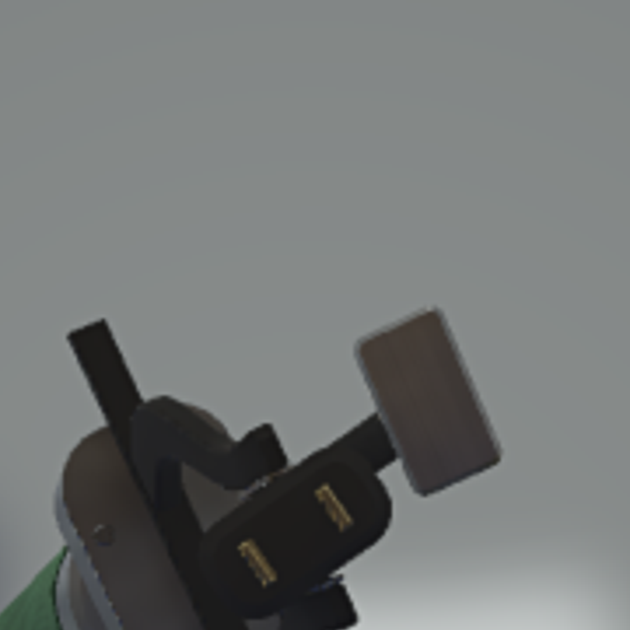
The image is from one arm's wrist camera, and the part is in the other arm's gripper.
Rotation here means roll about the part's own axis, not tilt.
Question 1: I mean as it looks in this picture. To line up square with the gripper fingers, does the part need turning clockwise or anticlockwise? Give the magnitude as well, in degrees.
Clockwise, 11°
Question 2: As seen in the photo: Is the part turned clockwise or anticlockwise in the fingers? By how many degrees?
Anticlockwise, 11°
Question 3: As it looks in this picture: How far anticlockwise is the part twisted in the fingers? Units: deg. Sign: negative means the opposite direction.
+11
